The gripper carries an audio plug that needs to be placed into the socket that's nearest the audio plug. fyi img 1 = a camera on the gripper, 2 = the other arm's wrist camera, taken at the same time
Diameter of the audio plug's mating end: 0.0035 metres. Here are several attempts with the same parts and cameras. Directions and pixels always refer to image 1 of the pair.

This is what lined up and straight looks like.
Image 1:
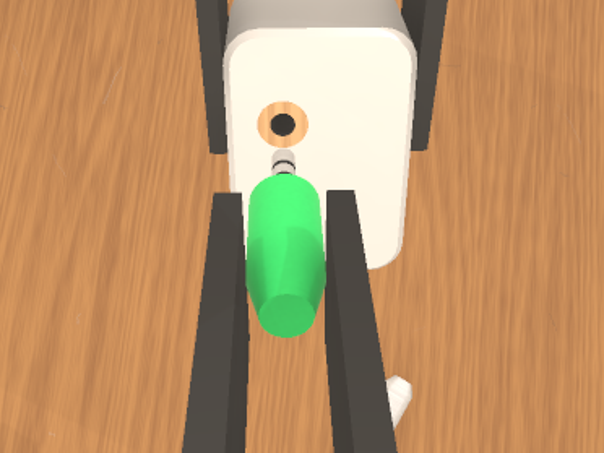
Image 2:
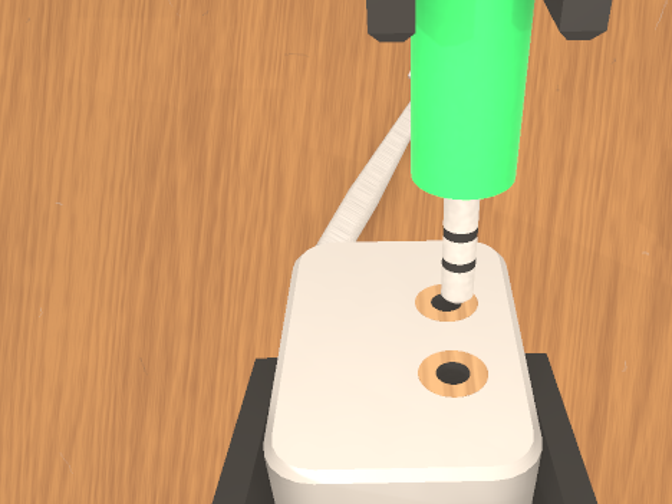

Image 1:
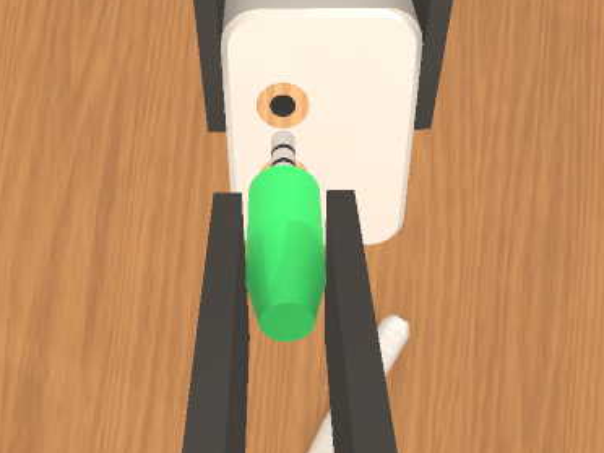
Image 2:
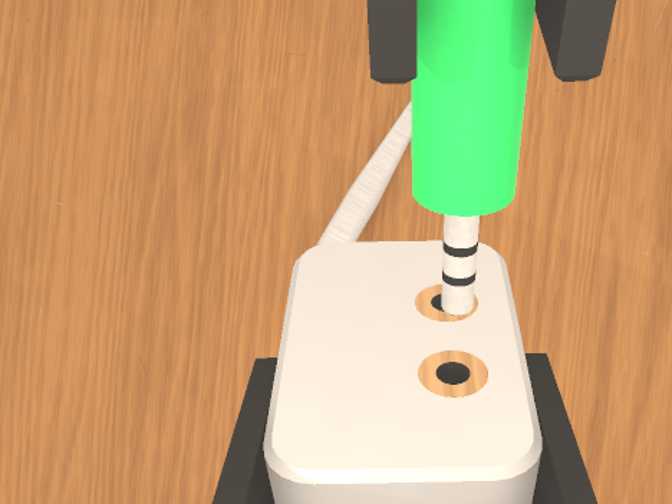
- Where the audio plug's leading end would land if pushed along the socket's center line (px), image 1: (282, 105)

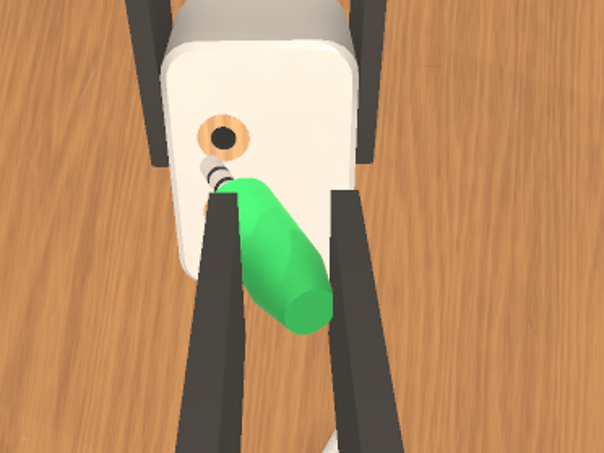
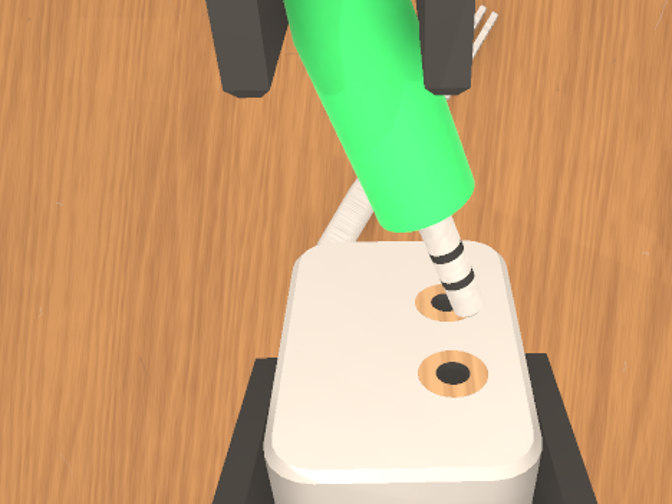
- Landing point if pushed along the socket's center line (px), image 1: (213, 133)

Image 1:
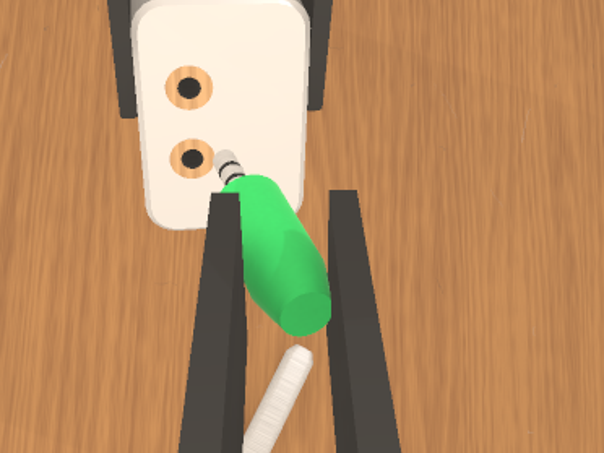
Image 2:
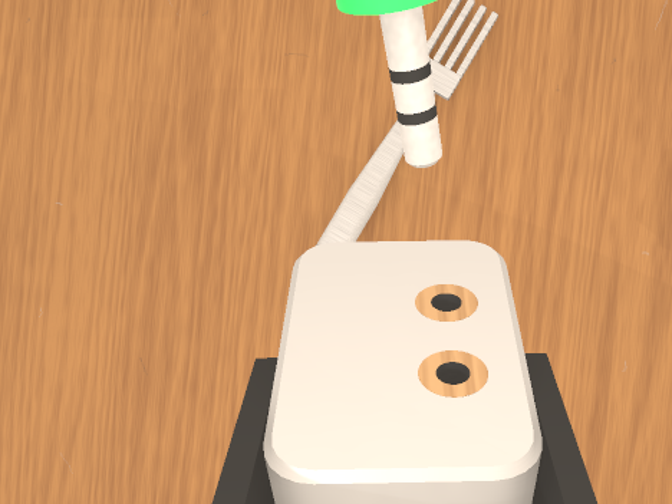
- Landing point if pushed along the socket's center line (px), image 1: (209, 87)
